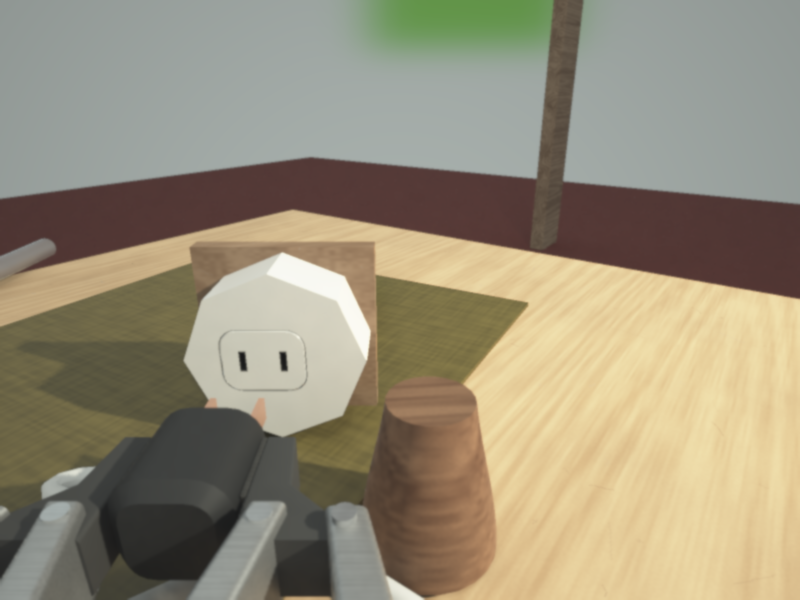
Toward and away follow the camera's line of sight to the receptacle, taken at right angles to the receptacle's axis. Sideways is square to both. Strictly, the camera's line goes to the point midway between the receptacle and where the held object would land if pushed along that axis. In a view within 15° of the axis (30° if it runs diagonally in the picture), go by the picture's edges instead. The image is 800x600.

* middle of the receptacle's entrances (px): (263, 361)
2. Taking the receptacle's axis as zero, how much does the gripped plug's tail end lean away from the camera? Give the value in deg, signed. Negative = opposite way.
0
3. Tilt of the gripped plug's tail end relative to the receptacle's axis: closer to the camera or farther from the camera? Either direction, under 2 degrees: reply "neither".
neither
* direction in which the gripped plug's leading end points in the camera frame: [0.00, -0.37, 0.93]
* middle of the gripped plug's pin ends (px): (239, 407)
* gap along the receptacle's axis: 25.6 mm
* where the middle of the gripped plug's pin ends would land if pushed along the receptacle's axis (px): (262, 361)
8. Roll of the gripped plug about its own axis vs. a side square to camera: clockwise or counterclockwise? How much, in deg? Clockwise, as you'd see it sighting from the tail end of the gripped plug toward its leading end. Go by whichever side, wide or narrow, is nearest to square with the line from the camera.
29 degrees counterclockwise
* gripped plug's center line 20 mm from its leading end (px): (214, 455)
